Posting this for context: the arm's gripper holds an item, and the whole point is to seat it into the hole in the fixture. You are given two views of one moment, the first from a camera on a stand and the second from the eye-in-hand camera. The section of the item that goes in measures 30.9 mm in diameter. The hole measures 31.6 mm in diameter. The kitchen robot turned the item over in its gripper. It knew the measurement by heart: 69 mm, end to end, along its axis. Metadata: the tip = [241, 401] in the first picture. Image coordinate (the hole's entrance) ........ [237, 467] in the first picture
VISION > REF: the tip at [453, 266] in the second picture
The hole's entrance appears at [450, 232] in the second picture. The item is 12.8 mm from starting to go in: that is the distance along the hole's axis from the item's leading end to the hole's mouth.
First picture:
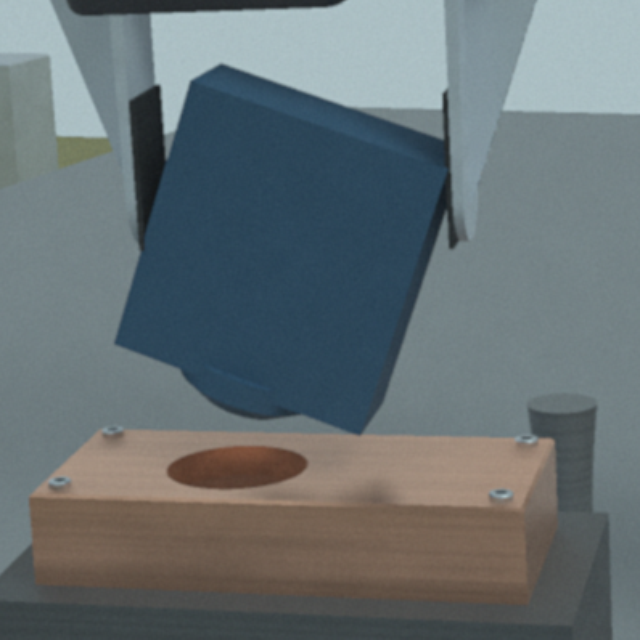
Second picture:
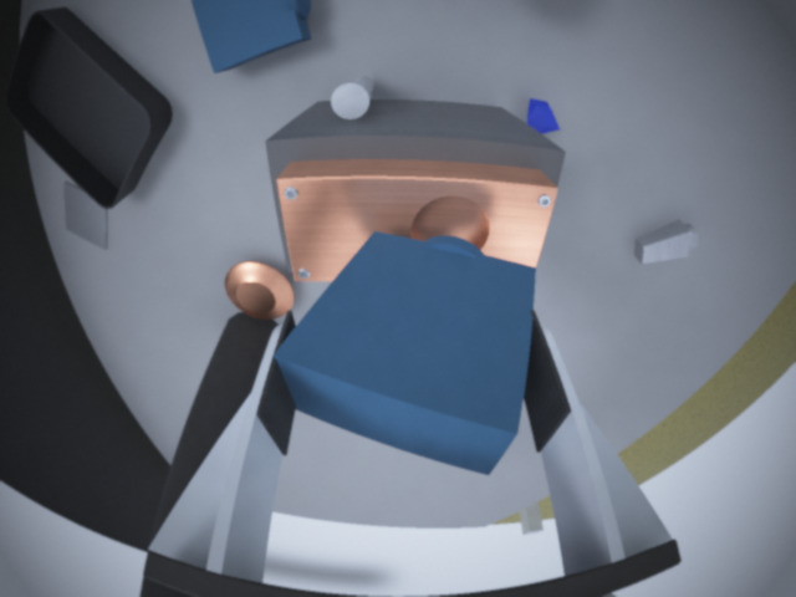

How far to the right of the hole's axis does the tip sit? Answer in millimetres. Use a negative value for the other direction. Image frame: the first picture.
+1.8
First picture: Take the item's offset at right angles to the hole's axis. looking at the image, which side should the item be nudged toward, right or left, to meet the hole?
left
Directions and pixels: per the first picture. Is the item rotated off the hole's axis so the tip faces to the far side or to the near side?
Far side
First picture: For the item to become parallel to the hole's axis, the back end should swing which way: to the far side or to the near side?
Far side
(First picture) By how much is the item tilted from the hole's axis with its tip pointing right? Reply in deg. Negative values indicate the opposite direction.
-19
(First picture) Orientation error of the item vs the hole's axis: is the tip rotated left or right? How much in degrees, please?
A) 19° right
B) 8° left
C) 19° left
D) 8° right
C
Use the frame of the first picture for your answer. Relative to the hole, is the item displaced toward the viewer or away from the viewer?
Away from the viewer
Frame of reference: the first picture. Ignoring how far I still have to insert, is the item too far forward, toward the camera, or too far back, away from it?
It's too far back.
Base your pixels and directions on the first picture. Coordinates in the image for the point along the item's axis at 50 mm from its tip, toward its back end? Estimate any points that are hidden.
[304, 196]
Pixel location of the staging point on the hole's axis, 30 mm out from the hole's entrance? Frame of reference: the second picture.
[462, 278]
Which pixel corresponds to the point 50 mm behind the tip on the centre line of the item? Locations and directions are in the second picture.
[411, 365]
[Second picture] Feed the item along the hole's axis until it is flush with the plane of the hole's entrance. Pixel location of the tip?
[449, 248]
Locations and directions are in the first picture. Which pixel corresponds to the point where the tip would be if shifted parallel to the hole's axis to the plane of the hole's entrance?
[244, 456]
